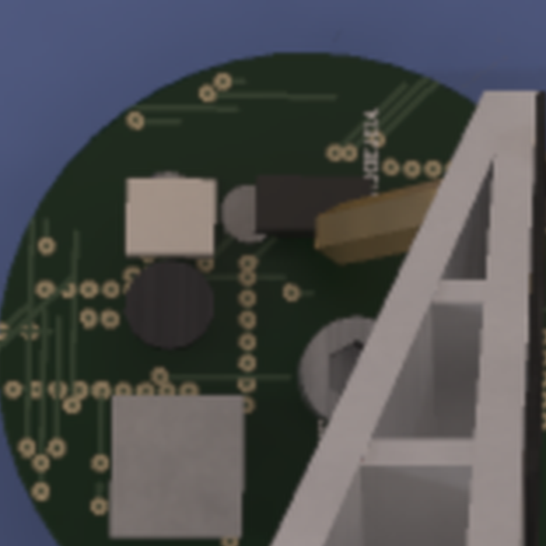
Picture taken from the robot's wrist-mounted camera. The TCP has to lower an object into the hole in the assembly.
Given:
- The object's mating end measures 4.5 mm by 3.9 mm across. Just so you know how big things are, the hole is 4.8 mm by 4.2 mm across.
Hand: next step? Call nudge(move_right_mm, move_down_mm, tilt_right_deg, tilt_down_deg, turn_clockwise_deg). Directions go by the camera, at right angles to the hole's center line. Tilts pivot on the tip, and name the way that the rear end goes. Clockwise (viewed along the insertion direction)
nudge(1.6, 9.9, -21, 0, 0)

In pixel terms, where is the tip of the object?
(338, 234)

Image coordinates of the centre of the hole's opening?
(356, 372)

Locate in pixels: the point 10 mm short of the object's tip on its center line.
(397, 221)

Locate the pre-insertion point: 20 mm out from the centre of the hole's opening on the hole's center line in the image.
(377, 354)

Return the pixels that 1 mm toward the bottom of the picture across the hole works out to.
13.4

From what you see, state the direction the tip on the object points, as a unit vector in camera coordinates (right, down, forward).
[-0.49, 0.10, 0.86]

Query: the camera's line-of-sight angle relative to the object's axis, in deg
25

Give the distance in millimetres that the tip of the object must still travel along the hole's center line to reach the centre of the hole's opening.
Hard to tell when looking along the axis: about 0 to 16 mm. A side view would help.

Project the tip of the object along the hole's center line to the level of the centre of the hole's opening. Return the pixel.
(336, 239)

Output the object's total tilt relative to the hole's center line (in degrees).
21
